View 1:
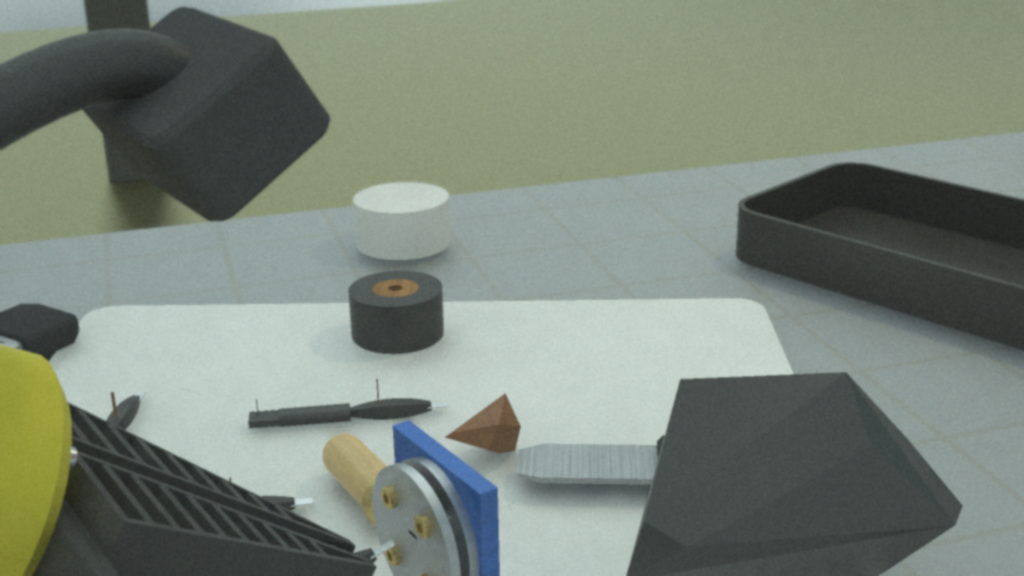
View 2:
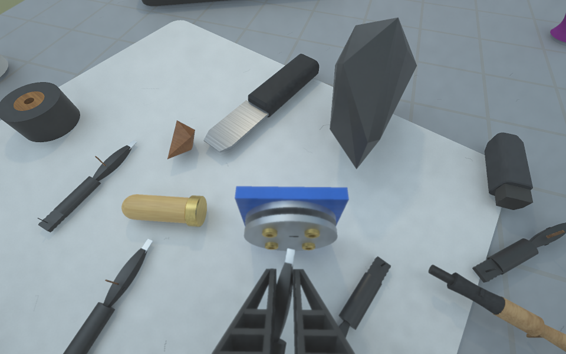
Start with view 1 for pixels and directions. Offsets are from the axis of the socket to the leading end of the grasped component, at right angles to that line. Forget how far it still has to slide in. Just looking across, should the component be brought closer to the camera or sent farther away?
closer
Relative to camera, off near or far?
Far
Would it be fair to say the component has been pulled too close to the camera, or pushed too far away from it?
pushed
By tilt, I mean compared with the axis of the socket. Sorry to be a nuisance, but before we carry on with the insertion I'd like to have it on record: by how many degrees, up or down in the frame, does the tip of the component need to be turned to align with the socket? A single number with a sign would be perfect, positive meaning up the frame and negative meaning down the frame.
-9°
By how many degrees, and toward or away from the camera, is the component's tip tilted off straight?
20 degrees, toward the camera.
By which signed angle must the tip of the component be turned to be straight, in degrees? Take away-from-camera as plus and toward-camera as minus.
+20°
